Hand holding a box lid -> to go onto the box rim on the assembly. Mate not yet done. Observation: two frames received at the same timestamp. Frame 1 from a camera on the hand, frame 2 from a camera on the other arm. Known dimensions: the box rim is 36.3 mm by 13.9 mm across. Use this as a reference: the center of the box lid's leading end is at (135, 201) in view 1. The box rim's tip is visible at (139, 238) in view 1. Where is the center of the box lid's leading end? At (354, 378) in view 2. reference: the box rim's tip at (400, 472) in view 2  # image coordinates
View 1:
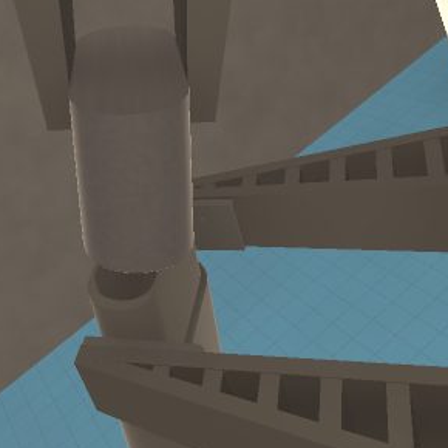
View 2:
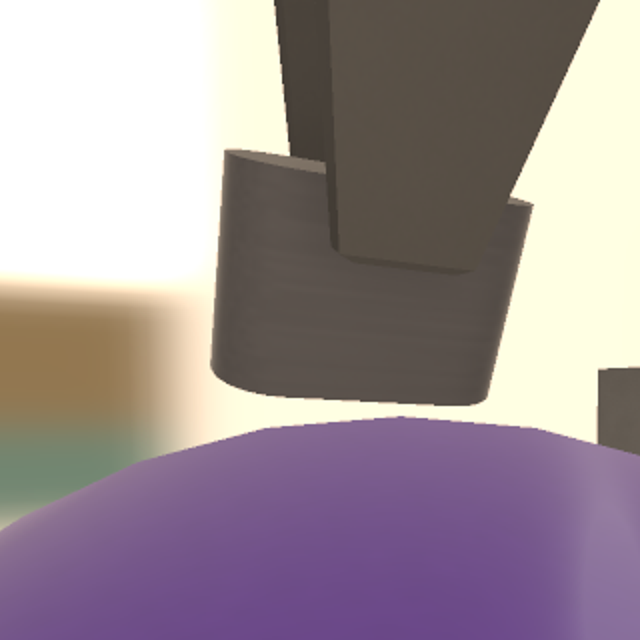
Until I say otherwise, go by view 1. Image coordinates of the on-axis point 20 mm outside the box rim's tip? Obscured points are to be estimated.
(120, 161)
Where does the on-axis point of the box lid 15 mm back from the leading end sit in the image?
(130, 128)
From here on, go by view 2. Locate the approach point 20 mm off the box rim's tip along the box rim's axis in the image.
(400, 347)
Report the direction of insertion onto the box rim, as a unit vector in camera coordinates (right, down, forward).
[0.00, 0.93, 0.36]
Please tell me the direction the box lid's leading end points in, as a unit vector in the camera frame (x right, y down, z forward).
[-0.17, 0.89, 0.43]
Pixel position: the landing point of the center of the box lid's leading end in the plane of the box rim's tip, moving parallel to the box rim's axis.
(357, 482)
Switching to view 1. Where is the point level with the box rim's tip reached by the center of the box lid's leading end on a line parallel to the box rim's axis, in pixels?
(150, 264)
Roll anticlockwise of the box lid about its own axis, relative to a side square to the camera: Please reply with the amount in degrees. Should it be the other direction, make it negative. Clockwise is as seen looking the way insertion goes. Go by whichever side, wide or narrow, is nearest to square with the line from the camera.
0
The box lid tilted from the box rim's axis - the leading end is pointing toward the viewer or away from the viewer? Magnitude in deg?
7 degrees toward
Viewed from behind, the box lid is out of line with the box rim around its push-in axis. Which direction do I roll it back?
Clockwise
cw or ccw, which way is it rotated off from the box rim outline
ccw
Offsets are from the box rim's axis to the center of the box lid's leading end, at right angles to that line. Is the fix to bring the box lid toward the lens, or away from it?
Away from the lens, 7.7 mm.
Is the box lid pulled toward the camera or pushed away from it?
pulled
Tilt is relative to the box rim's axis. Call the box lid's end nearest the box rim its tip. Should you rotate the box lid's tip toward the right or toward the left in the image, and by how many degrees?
Toward the right, 8°
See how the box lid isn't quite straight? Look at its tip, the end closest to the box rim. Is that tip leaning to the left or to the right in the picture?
Left
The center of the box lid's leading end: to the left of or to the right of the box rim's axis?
Right
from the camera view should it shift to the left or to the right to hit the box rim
to the left
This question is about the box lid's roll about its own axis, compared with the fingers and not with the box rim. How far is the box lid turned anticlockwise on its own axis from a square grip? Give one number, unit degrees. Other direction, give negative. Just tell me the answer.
0
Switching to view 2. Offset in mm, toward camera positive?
3.9 mm
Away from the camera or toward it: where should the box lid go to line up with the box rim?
Away from it
